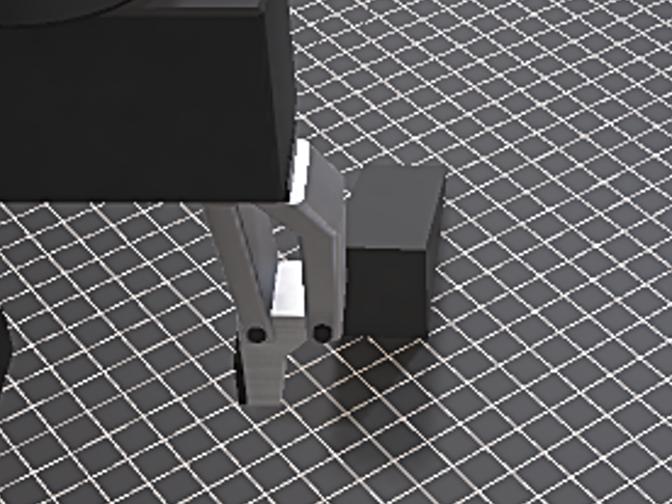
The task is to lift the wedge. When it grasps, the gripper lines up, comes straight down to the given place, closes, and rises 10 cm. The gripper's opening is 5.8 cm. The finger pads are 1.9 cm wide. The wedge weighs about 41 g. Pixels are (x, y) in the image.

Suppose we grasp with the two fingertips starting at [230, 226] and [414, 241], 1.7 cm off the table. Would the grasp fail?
Yes.
